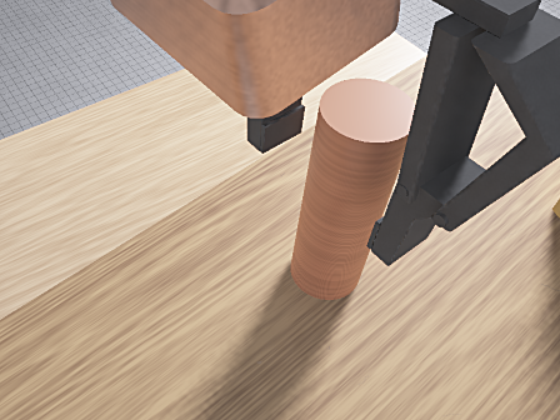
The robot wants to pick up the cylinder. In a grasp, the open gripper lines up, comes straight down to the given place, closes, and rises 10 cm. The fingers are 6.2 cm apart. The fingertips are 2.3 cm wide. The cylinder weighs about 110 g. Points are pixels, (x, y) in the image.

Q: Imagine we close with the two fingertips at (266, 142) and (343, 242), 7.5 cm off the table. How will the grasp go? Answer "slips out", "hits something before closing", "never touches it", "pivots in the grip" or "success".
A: slips out
